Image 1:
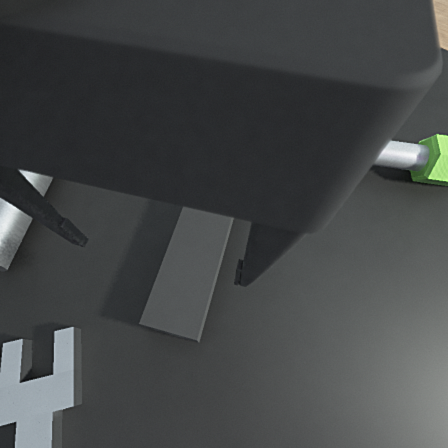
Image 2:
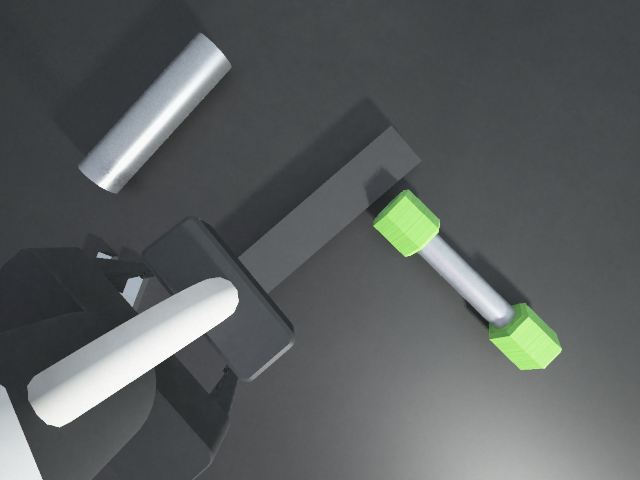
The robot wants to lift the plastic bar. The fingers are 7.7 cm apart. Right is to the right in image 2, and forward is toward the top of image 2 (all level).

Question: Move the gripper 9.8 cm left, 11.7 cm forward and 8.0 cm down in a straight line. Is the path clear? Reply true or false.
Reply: false
